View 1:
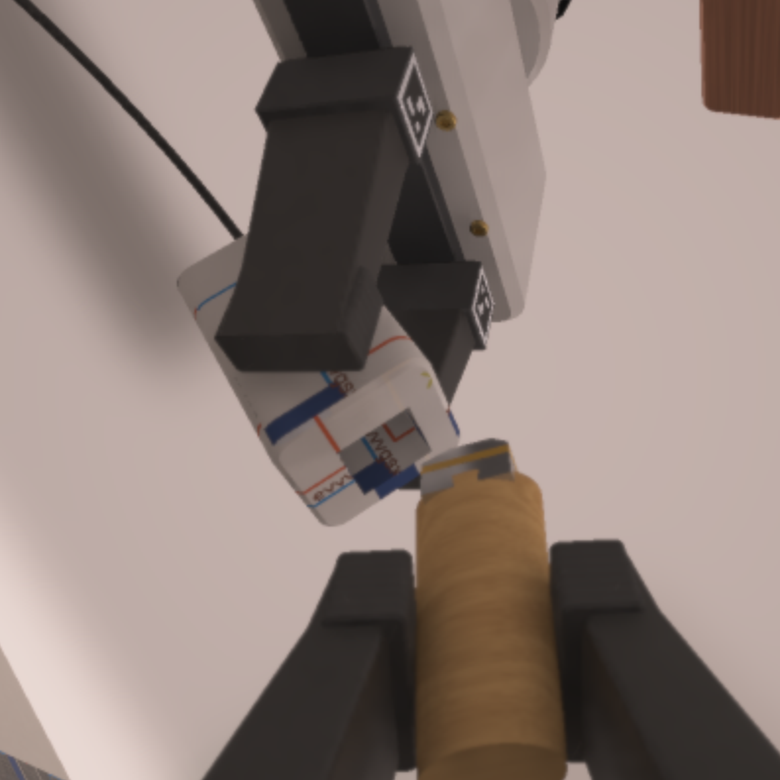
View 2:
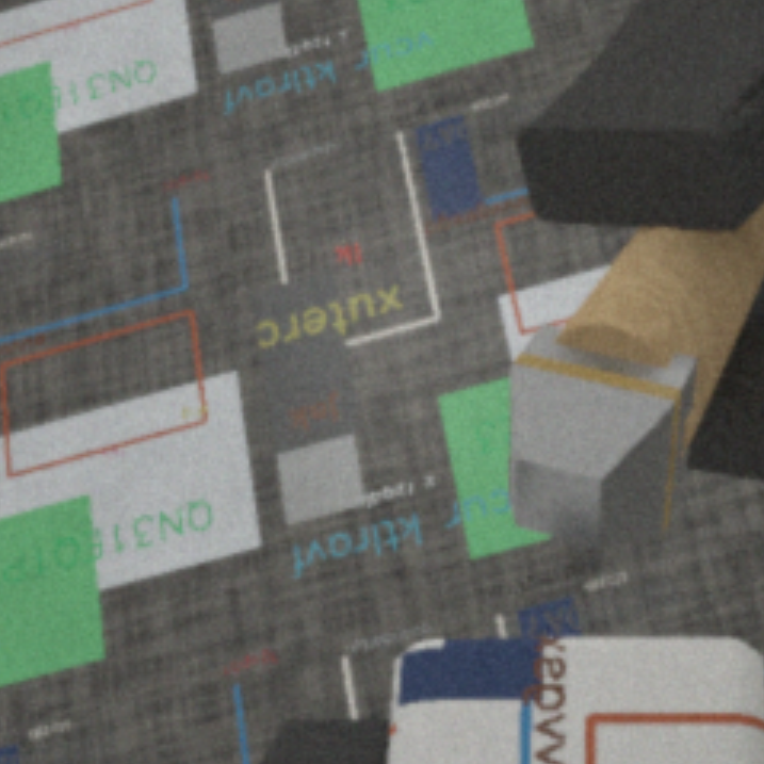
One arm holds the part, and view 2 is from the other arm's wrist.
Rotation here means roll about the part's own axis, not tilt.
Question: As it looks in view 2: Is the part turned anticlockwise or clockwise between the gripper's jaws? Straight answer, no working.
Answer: clockwise

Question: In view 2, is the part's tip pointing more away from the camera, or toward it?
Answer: toward

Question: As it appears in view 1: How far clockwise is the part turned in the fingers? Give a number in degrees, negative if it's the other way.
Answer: -15

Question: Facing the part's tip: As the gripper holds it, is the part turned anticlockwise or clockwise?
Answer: clockwise
